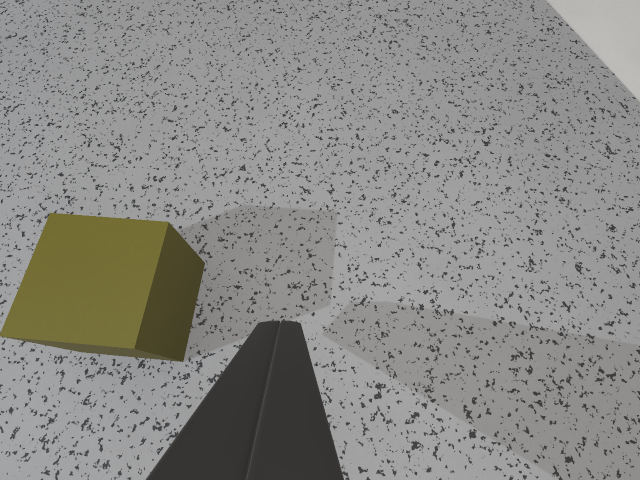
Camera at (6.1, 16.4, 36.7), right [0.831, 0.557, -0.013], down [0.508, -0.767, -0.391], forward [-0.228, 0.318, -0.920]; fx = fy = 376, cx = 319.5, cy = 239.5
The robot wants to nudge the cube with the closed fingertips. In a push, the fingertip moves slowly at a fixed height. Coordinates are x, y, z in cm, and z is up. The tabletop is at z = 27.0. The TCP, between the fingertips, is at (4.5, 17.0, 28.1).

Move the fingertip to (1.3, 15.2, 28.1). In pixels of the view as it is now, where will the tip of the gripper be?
(122, 323)

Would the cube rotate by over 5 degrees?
Yes.
